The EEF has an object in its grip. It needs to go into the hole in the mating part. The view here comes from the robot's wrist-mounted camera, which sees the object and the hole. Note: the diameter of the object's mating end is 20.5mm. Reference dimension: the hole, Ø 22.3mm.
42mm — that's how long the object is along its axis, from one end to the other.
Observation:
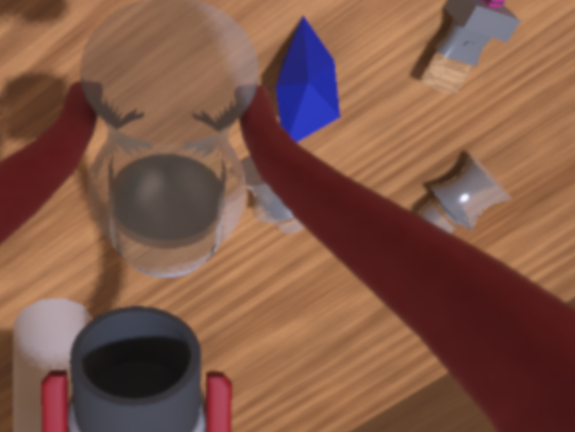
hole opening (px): (135, 352)
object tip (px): (165, 239)
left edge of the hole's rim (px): (81, 354)
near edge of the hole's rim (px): (135, 397)
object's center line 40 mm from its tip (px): (169, 74)
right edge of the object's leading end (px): (212, 238)
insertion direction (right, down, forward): [0.00, 0.84, 0.54]
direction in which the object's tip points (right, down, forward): [-0.02, 0.75, 0.66]
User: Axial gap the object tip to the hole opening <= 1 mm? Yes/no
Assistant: no
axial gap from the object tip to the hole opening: 31.3 mm
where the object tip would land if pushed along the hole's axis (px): (166, 355)
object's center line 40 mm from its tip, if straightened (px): (165, 52)
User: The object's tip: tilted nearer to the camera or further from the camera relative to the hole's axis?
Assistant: further
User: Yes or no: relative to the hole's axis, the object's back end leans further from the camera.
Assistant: no
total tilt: 9°
